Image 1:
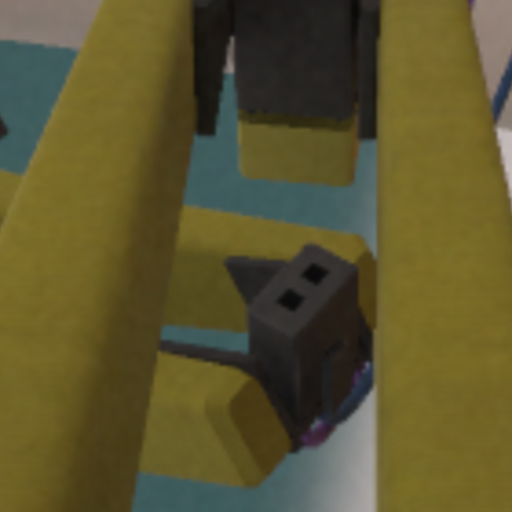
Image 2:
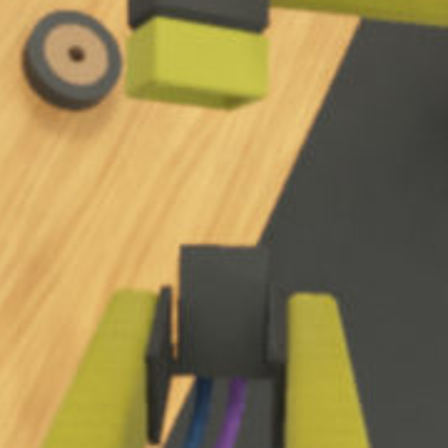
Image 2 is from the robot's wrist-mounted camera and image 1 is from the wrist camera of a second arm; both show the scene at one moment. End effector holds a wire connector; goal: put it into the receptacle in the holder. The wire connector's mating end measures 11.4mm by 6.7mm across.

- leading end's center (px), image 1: (303, 286)
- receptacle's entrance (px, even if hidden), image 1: (307, 128)
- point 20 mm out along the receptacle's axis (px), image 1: (311, 262)
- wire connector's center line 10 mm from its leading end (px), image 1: (305, 347)
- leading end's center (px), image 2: (225, 246)
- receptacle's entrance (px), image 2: (195, 98)
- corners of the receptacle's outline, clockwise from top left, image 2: (139, 97), (161, 86), (251, 98), (226, 109)
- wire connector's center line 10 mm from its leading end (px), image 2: (223, 325)
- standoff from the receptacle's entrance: 18.4 mm
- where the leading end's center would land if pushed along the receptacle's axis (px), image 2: (229, 102)
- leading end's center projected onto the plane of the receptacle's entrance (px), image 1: (299, 161)
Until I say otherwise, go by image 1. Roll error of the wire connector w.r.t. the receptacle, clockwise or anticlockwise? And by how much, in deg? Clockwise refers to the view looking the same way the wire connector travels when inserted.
28 deg anticlockwise
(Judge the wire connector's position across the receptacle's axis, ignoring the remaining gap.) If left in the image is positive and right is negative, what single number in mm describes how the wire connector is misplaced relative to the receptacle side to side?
+1.0 mm
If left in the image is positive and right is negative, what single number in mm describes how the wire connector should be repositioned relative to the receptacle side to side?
-1.0 mm
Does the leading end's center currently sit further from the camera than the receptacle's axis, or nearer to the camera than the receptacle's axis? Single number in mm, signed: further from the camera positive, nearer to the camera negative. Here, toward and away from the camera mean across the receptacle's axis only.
-4.6
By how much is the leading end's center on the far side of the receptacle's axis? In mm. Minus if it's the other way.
-4.6
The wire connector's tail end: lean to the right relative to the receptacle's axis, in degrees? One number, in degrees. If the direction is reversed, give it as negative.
0
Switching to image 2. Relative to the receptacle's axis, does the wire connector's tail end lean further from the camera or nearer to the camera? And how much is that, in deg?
0 deg
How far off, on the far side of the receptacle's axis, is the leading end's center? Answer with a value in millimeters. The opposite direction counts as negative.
1.8
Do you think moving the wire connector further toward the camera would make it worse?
No
